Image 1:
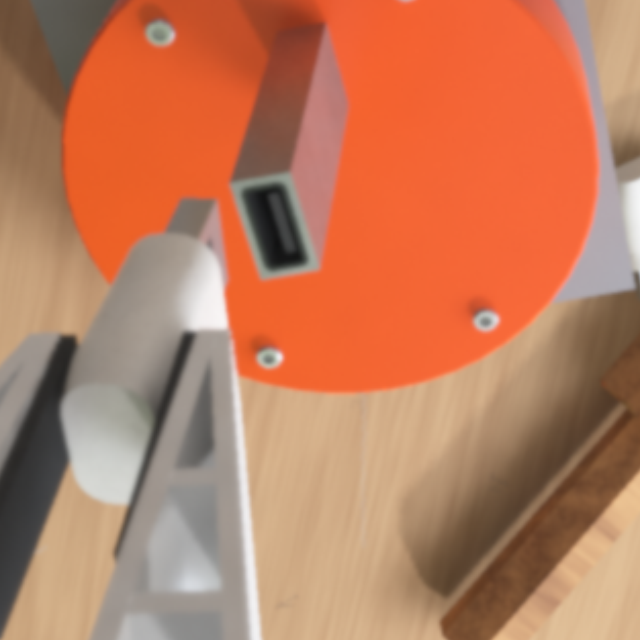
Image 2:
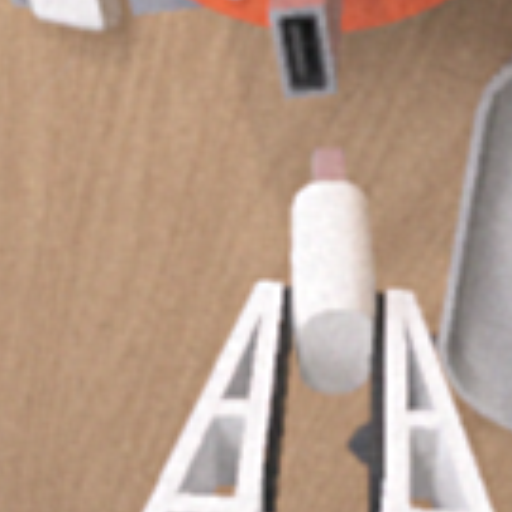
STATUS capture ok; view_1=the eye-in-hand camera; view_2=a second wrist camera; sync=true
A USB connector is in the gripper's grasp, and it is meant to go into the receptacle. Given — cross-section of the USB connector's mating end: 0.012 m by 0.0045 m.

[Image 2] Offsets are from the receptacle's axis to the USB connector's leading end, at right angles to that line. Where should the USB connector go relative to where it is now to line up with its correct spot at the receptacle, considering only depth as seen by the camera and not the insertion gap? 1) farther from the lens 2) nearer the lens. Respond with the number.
2
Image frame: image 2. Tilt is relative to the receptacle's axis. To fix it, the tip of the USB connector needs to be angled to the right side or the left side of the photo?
It needs to be angled to the right side.
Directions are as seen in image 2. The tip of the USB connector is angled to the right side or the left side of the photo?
It is angled to the left side.
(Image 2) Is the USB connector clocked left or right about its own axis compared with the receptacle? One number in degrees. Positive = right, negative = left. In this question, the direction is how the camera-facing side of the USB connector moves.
10
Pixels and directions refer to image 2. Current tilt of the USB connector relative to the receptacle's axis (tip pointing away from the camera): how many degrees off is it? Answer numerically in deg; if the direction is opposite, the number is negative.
1
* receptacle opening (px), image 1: [275, 227]
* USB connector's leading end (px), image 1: [204, 239]
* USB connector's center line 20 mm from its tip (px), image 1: [160, 339]
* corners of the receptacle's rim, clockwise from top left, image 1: [245, 192], [280, 185], [304, 261], [269, 267]
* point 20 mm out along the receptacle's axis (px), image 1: [254, 311]
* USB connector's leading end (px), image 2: [327, 180]
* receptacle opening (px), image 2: [303, 53]
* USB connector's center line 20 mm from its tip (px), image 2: [331, 265]
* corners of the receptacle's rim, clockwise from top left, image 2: [281, 19], [313, 16], [324, 85], [293, 88]
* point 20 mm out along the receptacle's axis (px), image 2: [295, 122]
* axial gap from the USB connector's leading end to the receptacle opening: 19.4 mm
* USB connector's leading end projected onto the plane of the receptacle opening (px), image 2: [332, 110]
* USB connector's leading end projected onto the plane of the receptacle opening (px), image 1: [230, 162]
